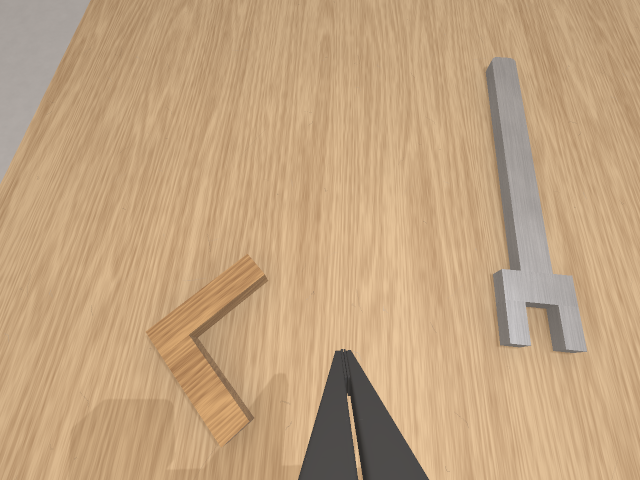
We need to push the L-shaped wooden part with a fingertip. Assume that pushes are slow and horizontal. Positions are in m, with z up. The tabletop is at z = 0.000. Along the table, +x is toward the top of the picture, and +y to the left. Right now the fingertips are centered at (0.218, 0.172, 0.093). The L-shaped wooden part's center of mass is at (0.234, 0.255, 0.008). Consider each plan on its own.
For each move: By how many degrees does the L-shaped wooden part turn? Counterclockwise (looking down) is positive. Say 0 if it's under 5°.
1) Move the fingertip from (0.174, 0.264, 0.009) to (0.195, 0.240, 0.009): 13
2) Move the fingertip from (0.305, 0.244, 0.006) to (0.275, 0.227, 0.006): -24
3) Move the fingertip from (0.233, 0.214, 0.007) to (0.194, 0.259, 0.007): -30
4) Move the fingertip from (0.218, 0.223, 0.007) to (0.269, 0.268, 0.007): 18
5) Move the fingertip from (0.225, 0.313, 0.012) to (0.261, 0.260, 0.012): -36
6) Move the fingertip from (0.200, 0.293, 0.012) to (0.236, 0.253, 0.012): 0
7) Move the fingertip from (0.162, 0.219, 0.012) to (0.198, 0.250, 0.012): -9
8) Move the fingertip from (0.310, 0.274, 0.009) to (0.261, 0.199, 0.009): -41
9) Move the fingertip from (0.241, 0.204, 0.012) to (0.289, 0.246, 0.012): 26
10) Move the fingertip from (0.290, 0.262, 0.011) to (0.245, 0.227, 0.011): -39
